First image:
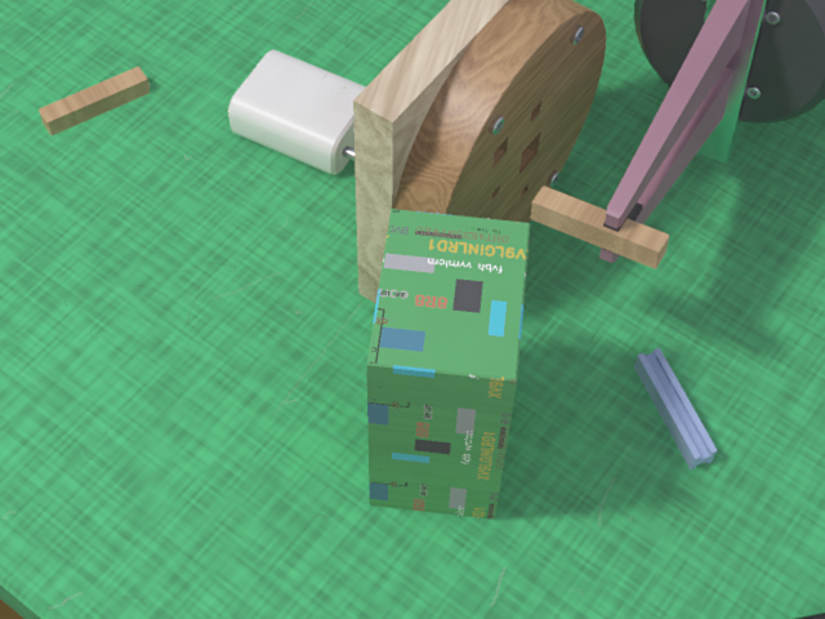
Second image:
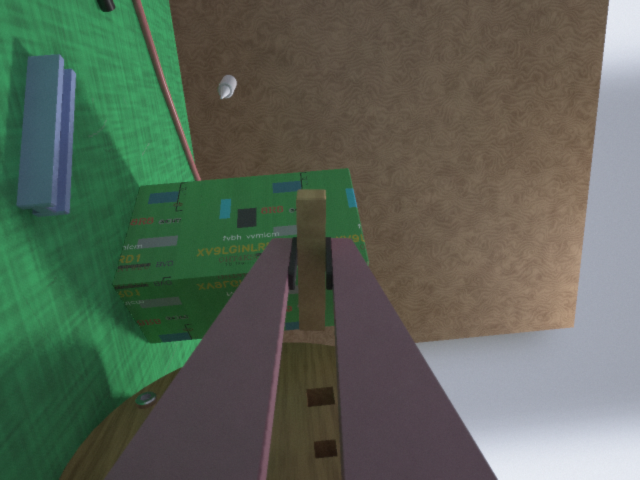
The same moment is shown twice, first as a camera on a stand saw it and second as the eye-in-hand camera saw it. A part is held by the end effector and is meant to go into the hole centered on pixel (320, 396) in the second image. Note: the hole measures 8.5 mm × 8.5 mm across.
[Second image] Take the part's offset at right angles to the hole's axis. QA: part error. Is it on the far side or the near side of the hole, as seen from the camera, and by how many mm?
Far side, 9.9 mm

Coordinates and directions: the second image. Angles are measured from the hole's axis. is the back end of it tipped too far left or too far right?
right

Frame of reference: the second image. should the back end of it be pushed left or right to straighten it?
left

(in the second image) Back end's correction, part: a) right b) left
b

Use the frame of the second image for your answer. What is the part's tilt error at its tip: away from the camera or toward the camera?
The tip is off by 6° away from the camera.
